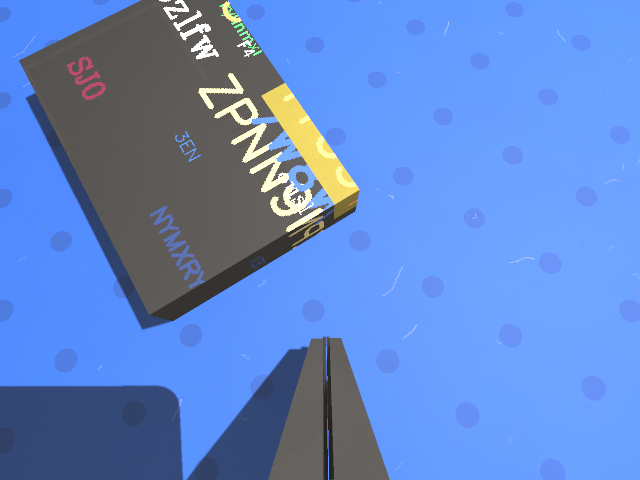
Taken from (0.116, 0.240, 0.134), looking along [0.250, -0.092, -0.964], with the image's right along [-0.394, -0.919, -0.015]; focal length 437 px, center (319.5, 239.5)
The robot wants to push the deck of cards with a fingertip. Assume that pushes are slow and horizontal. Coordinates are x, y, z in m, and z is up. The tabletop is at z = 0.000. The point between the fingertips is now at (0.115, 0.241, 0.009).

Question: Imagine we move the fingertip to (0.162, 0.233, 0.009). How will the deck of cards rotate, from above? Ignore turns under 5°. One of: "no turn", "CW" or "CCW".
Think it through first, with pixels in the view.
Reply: The push goes from (326, 364) to (287, 208).
In the view, it goes mostly up.
The center of mass is at (190, 137).
The push's line passes right of the center of mass.
Pushing up, right of the center of mass, turns it counterclockwise.
Answer: CCW
